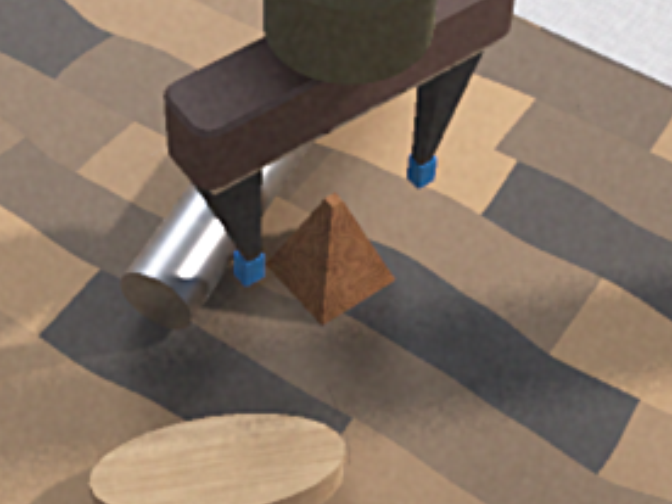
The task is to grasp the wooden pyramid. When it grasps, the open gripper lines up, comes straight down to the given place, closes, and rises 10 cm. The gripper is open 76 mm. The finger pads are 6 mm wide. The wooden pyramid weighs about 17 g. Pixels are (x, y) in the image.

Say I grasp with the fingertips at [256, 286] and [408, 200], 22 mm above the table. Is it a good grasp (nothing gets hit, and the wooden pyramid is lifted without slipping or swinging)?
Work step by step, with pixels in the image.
Way in: clear.
The fingers overlap it by 26 mm from their tips.
Width at the pads: 22 mm
Once gripped, the pads press on it about 20° from head-on.
Weight: about 17 g
Center of mass: [331, 252], 2 mm horizontally from the middle of where it's gripped
The pads can hold that.
Answer: Yes.
